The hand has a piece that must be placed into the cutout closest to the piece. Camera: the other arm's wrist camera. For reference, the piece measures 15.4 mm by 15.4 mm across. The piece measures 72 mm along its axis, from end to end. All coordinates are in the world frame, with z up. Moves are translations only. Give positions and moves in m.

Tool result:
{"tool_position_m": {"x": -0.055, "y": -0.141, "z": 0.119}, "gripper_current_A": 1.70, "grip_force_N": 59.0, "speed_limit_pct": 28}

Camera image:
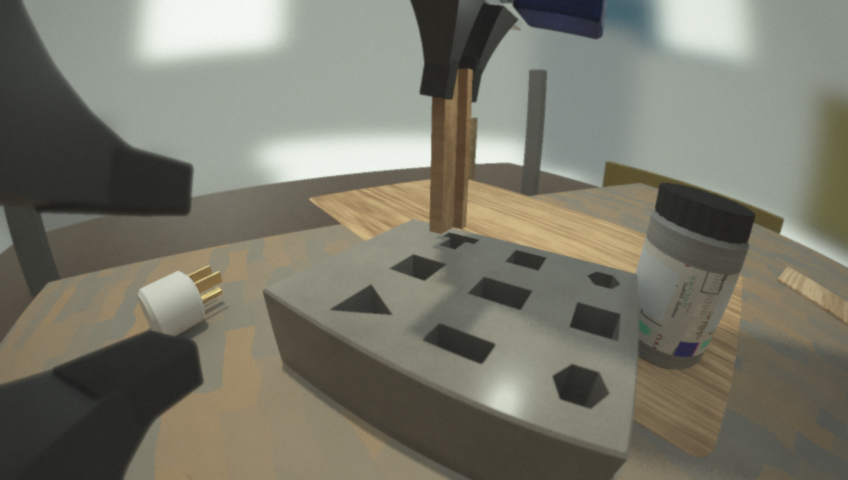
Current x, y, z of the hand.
{"x": -0.055, "y": -0.141, "z": 0.119}
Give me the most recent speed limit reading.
28%
